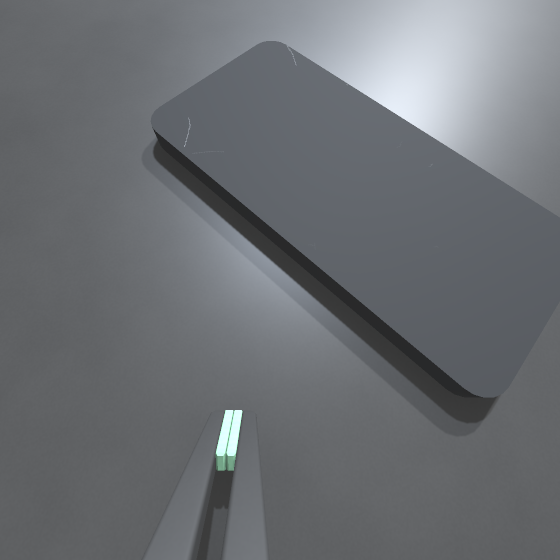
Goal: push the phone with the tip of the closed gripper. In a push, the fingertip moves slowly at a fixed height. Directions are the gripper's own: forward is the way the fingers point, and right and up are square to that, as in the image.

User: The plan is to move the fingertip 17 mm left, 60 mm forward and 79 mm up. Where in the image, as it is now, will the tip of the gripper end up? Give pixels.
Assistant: [209, 143]

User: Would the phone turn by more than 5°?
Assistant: Yes

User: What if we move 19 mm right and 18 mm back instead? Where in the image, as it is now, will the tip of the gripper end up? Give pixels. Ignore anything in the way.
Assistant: [310, 477]
